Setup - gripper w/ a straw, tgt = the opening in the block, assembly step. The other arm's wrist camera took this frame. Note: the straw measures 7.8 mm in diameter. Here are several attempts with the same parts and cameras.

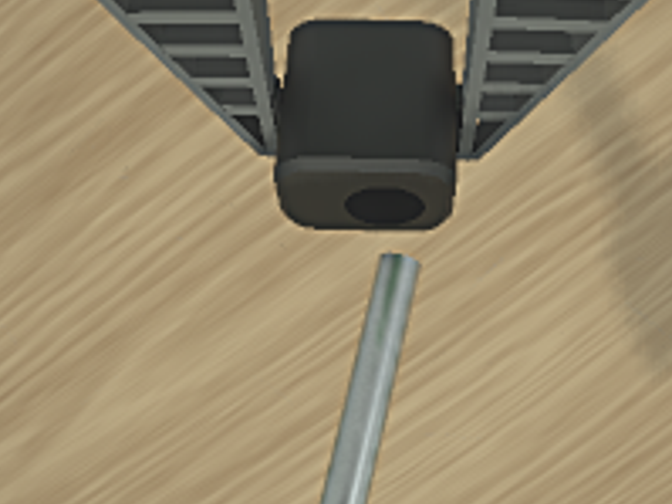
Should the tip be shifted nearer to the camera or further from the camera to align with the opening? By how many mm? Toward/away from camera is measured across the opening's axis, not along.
3.2 mm nearer

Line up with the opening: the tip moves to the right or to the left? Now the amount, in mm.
3.0 mm left

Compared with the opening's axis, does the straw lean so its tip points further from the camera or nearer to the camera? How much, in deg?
6° nearer
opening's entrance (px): x=384, y=206

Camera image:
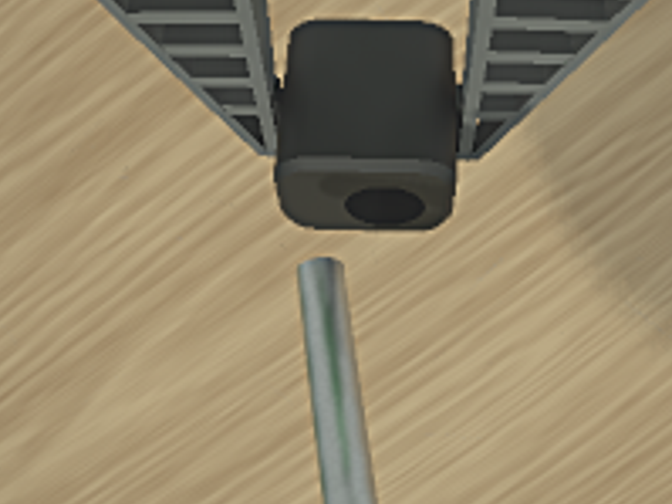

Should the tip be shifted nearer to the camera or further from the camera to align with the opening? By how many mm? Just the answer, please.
8.7 mm further

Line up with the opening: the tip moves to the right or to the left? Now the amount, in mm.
10.4 mm right

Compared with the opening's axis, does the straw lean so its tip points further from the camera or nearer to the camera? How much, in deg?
6° further
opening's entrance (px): x=384, y=206
